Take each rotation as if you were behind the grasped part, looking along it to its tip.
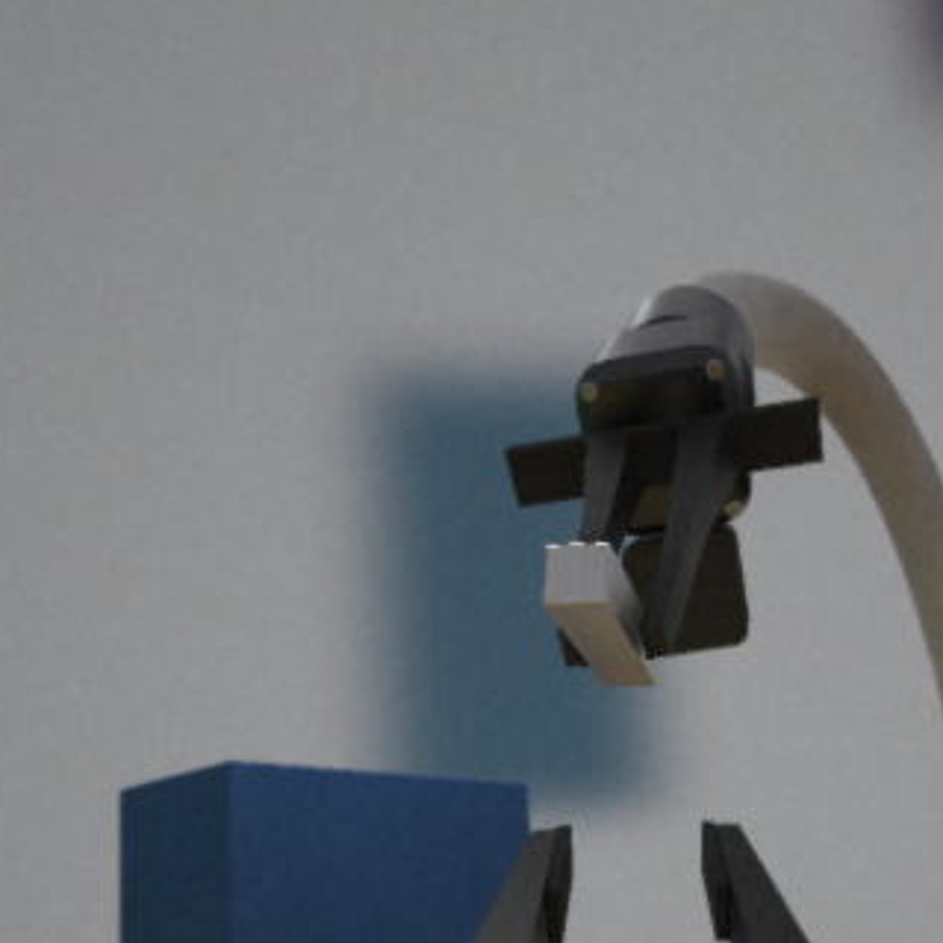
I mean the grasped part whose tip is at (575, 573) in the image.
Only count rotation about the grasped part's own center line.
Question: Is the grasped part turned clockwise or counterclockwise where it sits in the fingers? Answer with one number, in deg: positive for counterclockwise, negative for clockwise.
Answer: 5
